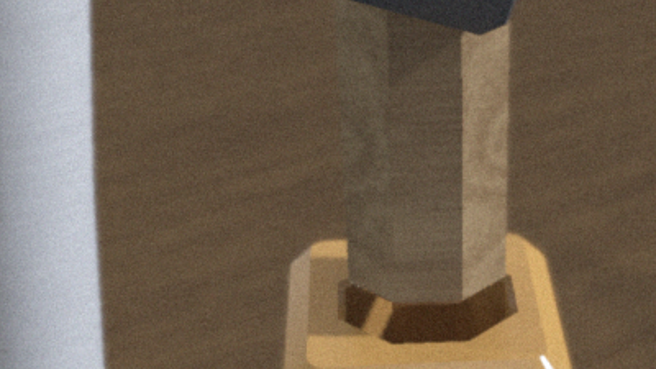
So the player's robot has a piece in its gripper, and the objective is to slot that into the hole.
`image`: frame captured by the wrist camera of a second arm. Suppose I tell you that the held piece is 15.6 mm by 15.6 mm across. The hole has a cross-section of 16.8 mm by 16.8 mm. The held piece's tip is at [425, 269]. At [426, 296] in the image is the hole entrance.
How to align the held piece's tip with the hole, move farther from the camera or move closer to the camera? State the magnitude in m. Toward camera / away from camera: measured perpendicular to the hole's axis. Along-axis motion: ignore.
0.0000 m

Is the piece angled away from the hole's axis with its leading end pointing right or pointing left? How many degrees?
0°

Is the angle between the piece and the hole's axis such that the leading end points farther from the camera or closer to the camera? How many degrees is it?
0°

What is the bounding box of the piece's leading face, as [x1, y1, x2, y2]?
[356, 237, 496, 305]

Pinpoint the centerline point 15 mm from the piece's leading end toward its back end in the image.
[423, 132]

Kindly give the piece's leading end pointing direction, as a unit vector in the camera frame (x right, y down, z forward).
[0.04, 0.83, 0.55]

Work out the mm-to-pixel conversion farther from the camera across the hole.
4.8

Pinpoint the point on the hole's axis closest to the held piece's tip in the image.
[425, 269]

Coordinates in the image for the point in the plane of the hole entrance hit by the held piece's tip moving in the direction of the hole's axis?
[426, 296]

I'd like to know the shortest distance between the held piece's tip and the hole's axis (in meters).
0.0000
